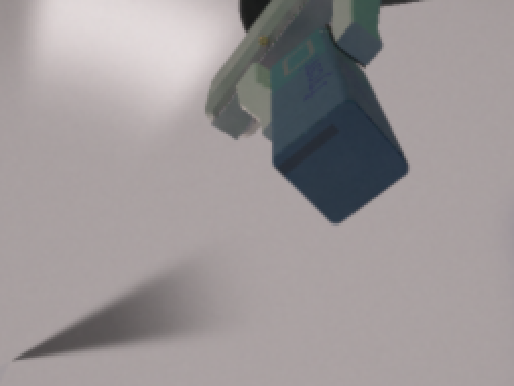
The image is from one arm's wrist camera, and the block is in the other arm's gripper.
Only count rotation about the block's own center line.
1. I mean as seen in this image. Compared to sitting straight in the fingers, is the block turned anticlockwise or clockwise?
Clockwise

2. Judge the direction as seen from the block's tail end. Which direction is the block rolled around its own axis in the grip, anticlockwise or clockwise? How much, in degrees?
11.3 degrees anticlockwise
